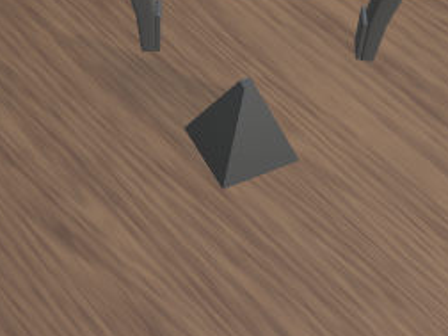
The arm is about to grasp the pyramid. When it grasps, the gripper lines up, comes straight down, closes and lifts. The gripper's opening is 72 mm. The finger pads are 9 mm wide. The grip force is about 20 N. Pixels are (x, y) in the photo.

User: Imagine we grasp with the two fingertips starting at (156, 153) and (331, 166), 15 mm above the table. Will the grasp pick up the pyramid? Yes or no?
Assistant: No
